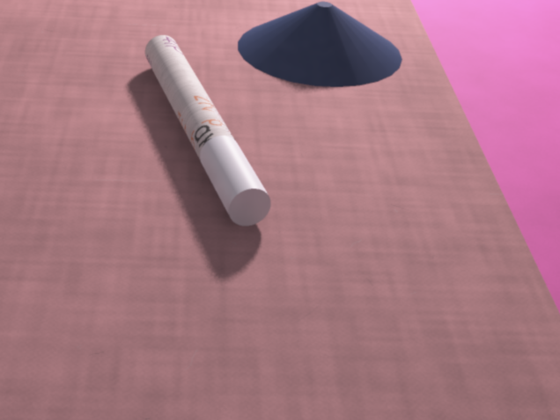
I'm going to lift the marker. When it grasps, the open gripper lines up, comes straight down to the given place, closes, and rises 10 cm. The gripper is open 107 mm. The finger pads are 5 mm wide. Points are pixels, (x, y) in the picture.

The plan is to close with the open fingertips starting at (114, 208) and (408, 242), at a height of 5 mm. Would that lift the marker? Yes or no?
No
